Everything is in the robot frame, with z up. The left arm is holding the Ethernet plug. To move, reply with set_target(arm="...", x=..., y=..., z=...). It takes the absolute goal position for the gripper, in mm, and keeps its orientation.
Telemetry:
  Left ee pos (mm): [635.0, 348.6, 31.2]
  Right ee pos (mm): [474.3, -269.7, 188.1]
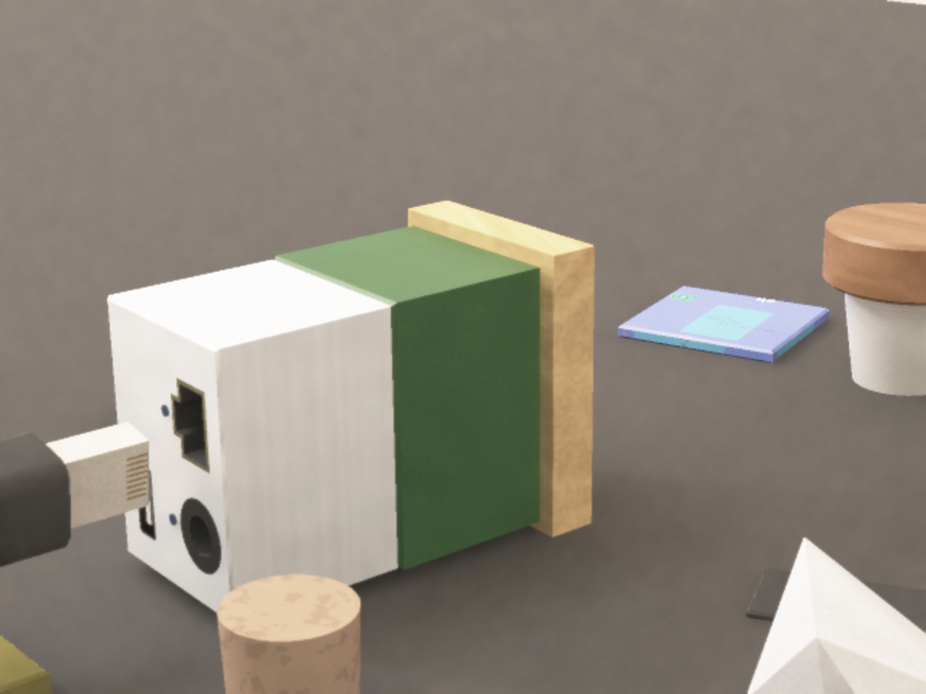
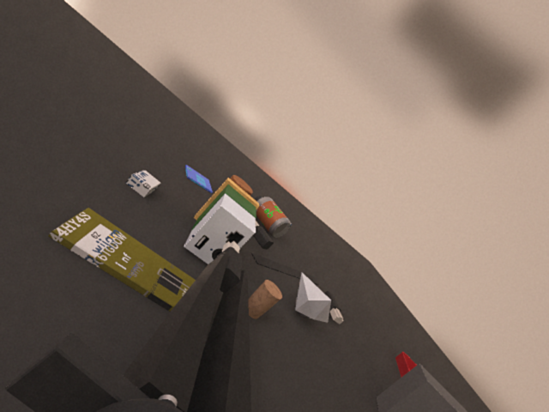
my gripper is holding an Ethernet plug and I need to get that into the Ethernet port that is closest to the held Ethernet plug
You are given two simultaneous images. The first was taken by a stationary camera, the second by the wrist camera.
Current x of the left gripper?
635.0 mm
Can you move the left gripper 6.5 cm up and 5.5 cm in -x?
set_target(arm="left", x=580.0, y=348.6, z=96.2)
